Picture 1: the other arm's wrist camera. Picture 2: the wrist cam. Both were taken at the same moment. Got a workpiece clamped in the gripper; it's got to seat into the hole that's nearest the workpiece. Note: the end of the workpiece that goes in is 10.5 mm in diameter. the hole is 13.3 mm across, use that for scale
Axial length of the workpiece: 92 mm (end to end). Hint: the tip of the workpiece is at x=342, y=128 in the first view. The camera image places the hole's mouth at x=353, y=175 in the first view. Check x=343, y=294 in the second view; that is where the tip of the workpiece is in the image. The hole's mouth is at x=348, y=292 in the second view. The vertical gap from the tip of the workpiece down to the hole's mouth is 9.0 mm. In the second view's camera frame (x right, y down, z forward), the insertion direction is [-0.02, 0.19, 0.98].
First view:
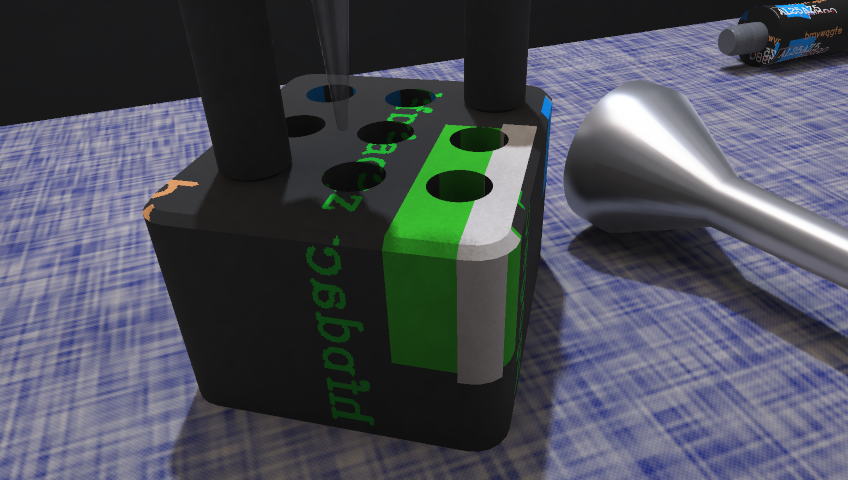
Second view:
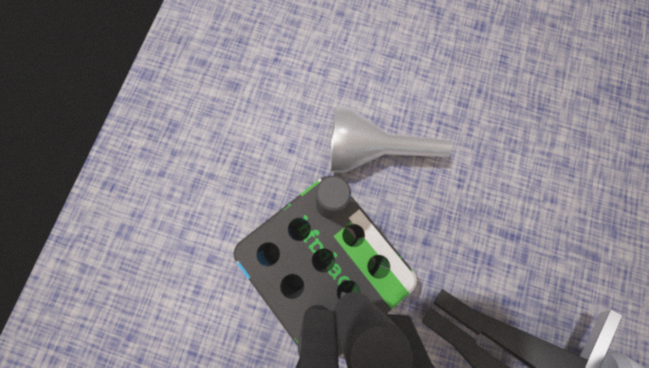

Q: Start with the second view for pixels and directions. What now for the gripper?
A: Shift the workpiece 3.7 mm right. Then guide it straight in.
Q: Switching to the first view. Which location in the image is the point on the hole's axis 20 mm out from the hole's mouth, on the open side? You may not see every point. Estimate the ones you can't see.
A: x=343, y=81
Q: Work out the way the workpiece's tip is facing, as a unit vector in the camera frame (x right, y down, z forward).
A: [0.02, 0.83, 0.55]
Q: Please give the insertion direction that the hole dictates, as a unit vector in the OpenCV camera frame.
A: [0.03, 0.83, 0.55]
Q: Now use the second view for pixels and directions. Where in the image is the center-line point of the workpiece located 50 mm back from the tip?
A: x=355, y=315
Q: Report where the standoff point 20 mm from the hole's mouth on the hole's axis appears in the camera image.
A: x=352, y=299
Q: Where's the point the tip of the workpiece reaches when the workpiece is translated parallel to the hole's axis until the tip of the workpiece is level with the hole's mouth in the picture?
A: x=341, y=291
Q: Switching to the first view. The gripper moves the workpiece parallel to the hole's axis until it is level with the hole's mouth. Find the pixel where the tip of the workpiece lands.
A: x=347, y=168
